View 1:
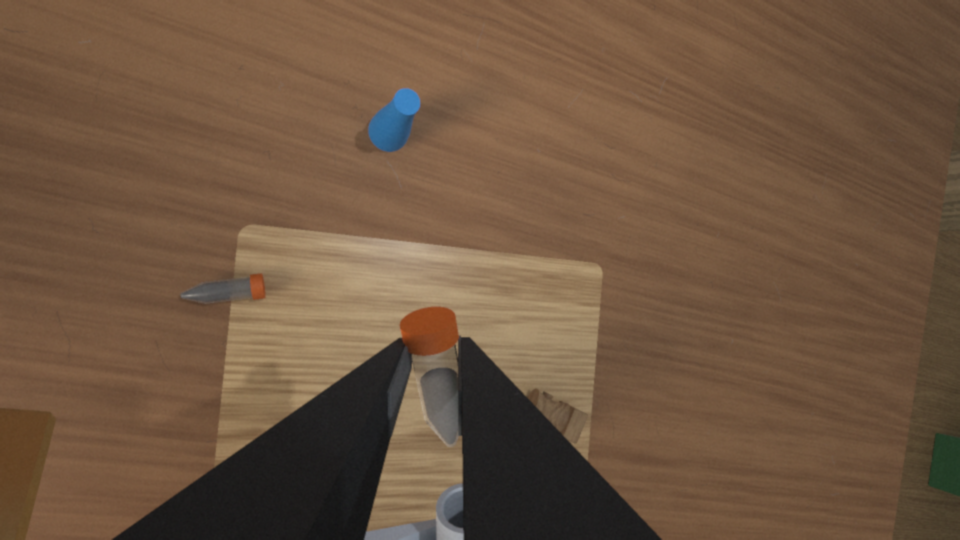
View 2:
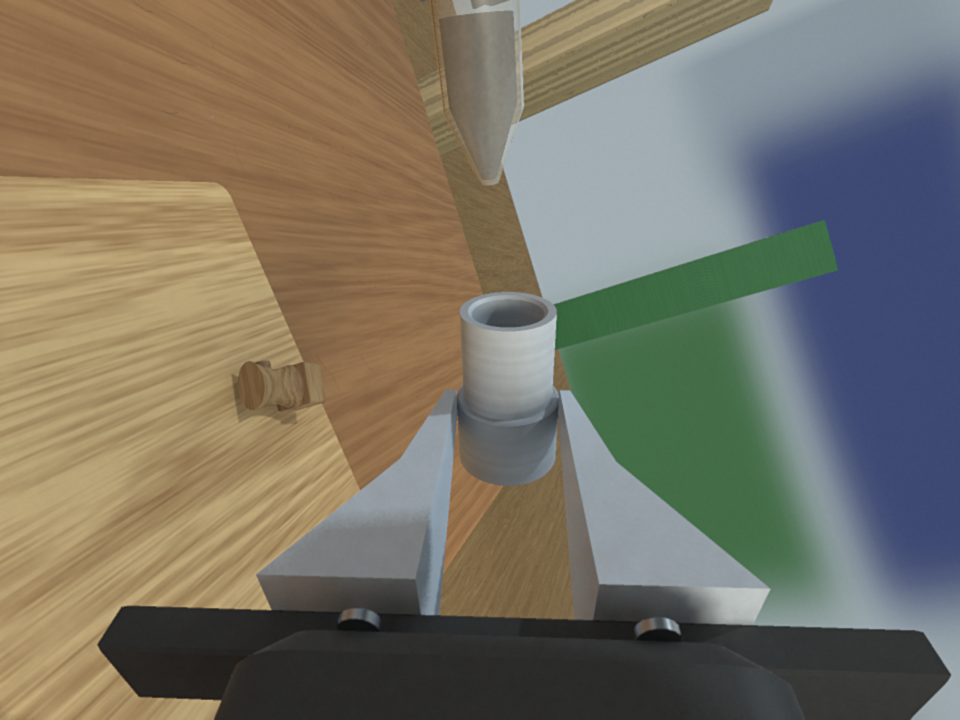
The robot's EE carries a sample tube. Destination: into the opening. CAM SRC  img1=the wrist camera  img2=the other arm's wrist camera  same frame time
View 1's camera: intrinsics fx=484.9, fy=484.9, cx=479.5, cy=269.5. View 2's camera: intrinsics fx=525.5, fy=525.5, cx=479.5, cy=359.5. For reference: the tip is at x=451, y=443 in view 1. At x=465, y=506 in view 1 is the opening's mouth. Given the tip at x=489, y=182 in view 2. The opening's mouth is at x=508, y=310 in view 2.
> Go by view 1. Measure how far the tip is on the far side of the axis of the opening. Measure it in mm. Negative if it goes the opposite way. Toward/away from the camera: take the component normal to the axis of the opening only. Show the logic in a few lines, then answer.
View 1: tip at x=451, y=443, opening at x=465, y=506
View 2: tip at x=489, y=182, opening at x=508, y=310
Let g be the gap along the axis, d the offset away from view 1's camera, and s the offset to the right in view 1
s ≈ -4.7 mm
In view 1 it looks 17.6 mm out along the axis: 0.65 g + 0.76 d + 0.02 s = 17.6
In view 2 it looks -3.3 mm across the axis (right is positive): -0.9 d + 0.44 s = -3.3
Solving: g = 25.6 mm, d = 1.4 mm
Answer: 1.4
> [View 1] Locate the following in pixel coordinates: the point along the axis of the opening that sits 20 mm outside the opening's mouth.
x=466, y=459
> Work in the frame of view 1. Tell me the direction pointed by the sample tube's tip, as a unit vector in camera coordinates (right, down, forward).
[0.12, 0.91, 0.39]
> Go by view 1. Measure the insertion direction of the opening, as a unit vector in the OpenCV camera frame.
[-0.02, 0.92, 0.39]
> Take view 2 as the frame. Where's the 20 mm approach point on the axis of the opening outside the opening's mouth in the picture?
x=508, y=209
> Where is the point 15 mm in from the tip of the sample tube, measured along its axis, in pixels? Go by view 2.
x=481, y=85
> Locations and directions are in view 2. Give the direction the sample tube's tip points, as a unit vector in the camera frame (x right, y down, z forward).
[0.09, 0.80, 0.59]
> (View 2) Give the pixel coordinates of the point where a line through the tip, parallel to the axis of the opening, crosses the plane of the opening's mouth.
x=491, y=317
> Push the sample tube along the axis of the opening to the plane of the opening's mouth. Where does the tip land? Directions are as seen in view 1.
x=451, y=503
